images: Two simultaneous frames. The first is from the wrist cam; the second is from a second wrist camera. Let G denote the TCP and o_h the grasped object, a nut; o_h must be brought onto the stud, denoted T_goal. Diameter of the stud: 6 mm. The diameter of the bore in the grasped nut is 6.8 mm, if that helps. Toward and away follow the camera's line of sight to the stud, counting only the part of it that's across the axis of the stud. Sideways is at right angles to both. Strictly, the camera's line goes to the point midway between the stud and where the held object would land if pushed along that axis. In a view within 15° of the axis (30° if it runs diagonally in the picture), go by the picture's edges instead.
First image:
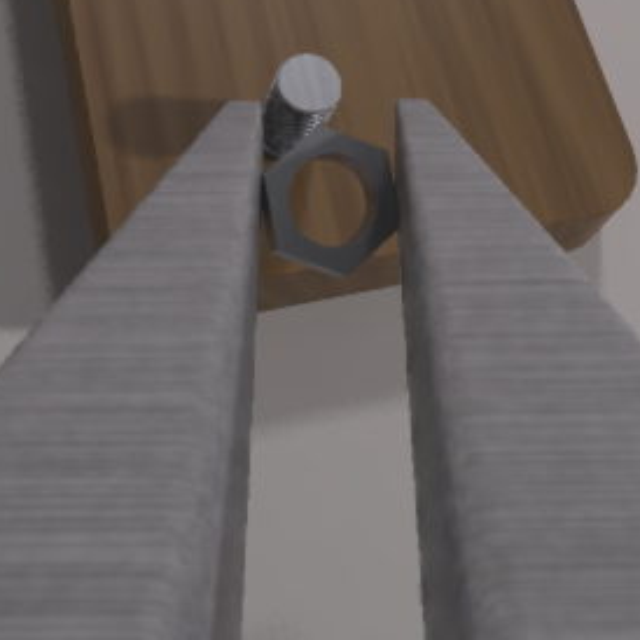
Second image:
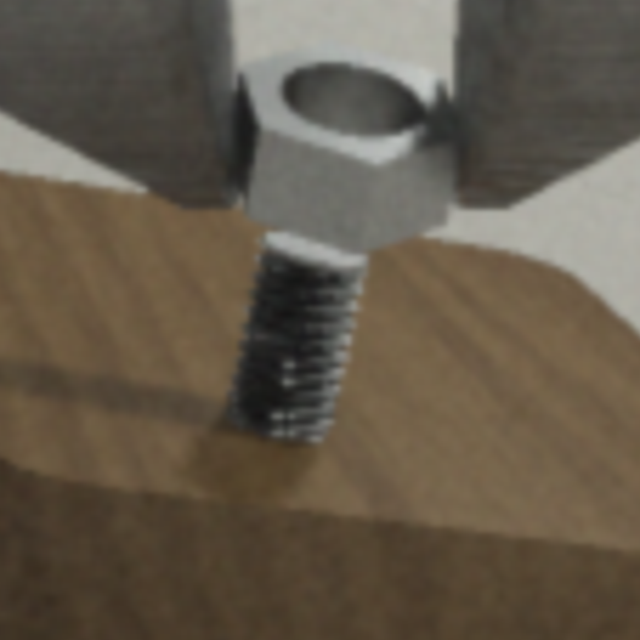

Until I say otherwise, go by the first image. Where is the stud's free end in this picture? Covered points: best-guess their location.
(309, 82)
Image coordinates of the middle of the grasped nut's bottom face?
(322, 204)
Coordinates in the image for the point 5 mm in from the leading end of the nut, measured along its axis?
(333, 199)
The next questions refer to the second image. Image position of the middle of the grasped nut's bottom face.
(335, 194)
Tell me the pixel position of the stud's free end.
(315, 247)
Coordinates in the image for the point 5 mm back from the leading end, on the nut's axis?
(352, 101)
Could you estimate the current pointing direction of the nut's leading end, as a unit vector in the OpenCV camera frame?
[-0.16, 0.77, 0.62]
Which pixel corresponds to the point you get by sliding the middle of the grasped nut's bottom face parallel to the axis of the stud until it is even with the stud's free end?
(309, 312)
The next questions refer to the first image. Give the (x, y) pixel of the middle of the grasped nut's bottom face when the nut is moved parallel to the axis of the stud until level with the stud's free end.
(307, 232)
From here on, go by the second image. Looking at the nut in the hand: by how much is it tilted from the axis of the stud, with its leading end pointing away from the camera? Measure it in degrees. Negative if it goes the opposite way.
19
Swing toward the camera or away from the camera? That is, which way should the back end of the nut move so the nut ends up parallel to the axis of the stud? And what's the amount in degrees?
Away, 19°
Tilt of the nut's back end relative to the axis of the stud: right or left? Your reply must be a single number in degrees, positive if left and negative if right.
2
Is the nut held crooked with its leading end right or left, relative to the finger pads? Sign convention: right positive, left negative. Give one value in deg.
-9
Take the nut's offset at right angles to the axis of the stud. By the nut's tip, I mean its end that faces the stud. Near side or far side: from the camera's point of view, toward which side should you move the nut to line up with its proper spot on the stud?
Far side
